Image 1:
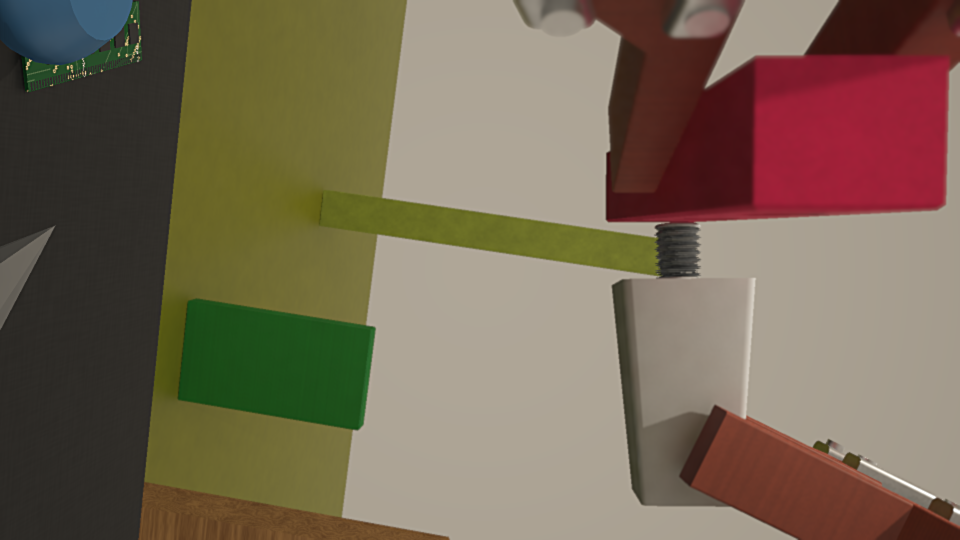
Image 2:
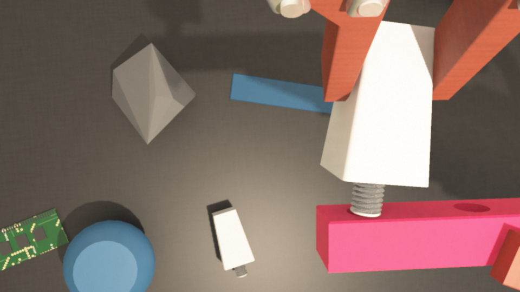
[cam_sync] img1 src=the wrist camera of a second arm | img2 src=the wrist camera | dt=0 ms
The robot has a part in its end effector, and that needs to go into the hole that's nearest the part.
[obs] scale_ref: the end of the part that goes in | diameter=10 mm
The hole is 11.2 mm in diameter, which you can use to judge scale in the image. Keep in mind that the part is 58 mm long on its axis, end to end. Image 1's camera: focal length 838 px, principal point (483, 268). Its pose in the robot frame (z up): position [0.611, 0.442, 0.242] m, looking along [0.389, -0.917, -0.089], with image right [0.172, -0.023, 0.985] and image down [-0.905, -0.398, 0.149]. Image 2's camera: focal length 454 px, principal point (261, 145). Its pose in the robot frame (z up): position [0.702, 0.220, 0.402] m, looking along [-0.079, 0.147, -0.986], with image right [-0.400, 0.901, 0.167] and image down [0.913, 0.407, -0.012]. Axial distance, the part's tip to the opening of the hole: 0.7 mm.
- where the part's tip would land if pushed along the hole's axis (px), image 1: (677, 221)
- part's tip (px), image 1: (677, 224)
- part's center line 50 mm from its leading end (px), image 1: (682, 460)
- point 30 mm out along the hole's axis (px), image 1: (660, 360)
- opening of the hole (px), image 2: (364, 211)
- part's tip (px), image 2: (365, 212)
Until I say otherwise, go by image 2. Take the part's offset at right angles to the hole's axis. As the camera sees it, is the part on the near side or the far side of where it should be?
the near side
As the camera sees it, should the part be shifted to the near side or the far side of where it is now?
the far side
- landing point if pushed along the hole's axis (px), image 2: (365, 214)
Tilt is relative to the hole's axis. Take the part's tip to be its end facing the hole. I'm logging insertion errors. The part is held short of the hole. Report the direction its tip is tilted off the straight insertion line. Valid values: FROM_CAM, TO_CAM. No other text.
TO_CAM
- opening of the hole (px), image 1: (661, 221)
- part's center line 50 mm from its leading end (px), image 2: (386, 53)
